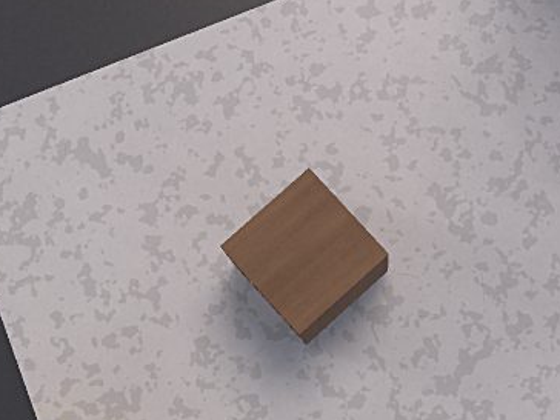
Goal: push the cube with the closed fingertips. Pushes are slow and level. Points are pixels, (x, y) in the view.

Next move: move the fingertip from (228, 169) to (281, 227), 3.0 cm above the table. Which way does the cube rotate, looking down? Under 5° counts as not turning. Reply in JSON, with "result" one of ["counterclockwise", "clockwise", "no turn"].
{"result": "no turn"}
